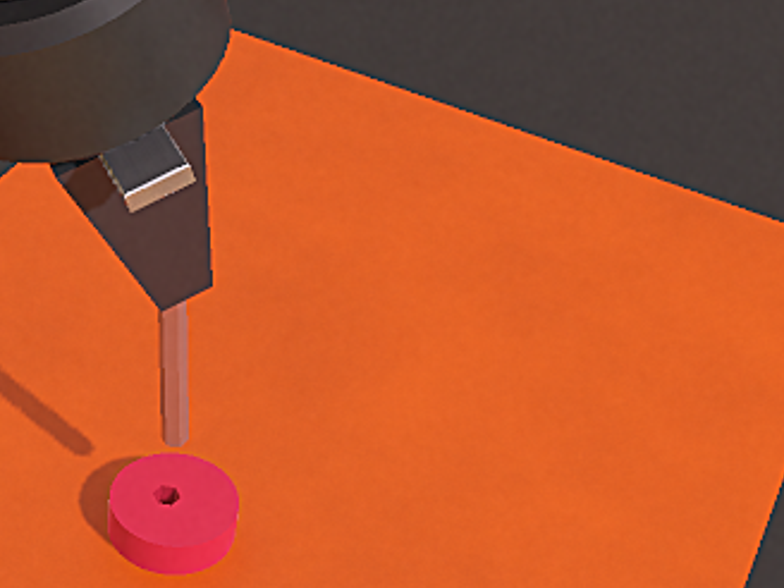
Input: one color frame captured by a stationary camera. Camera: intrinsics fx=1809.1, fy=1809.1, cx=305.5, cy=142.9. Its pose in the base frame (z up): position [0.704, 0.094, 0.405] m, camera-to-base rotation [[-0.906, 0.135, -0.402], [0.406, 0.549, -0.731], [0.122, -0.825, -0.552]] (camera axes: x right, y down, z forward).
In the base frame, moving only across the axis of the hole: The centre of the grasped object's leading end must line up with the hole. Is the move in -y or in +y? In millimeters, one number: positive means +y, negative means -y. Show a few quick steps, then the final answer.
Move right ≈ -0.7 mm, along [-0.91, 0.42, 0.00]
Move away from the camera ≈ -0.6 mm, along [-0.42, -0.91, 0.00]
y: -0.7 × 0.42 + -0.6 × -0.91 = 0.3 mm
Answer: 0.3

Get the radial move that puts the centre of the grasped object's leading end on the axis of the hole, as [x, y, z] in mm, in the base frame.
[0.9, 0.3, 0.0]

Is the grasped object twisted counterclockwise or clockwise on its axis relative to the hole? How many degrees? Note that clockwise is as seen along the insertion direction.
Can't tell exactly from this view: probably between 5° clockwise and 24° counterclockwise. A closer look or another angle would help.

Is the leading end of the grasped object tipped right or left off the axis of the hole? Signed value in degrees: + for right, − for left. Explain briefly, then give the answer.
Leading end at [175, 439]
30 mm back along its center line: [173, 361]
If it were straight, that would be at [183, 362]
The difference has a component of 10.2 px left
At about 3.51 px/mm, that's 10.2 / 3.51 = 2.9 mm
Its rear end leans asin(2.9 / 30) = 6° that way, so its leading end points right
Answer: 6

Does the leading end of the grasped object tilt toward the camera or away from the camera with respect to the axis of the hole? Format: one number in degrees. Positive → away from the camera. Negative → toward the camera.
0

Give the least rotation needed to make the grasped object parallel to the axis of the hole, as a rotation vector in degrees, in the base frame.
[-2, -5, 0]

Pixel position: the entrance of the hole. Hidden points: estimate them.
[166, 495]

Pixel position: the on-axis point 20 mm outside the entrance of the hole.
[172, 446]

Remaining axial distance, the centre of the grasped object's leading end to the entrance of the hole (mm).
22.4 mm

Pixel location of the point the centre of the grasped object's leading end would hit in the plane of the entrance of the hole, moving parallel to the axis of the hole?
[169, 494]
